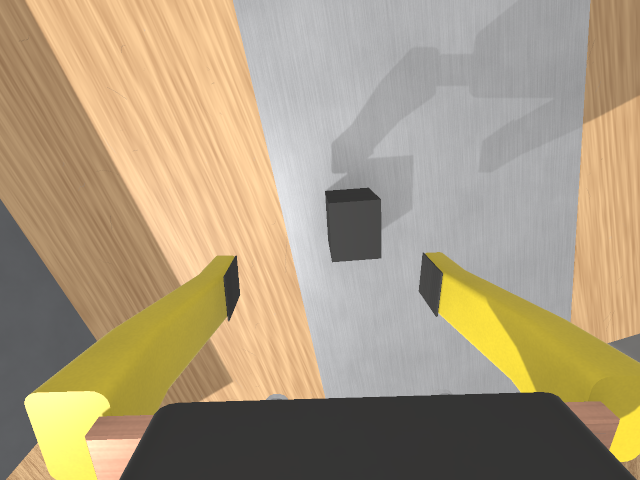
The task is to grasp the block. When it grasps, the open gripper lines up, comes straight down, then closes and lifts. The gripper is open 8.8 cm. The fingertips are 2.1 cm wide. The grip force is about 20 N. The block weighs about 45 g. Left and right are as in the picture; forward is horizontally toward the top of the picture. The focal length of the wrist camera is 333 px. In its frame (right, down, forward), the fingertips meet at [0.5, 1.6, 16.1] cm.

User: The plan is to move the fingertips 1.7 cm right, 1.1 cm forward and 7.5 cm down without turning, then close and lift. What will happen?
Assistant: It's held firmly, and lifts cleanly.

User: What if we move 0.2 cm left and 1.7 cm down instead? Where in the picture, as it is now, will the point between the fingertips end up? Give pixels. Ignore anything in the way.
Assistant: [324, 260]

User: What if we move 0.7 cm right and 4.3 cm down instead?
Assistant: [336, 244]

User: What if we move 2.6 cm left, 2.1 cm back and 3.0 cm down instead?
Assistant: [282, 285]

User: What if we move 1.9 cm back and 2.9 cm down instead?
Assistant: [326, 282]

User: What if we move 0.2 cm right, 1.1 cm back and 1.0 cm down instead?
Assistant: [331, 286]

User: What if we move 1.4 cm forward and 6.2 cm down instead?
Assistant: [324, 214]

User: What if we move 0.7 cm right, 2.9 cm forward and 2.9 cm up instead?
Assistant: [354, 235]
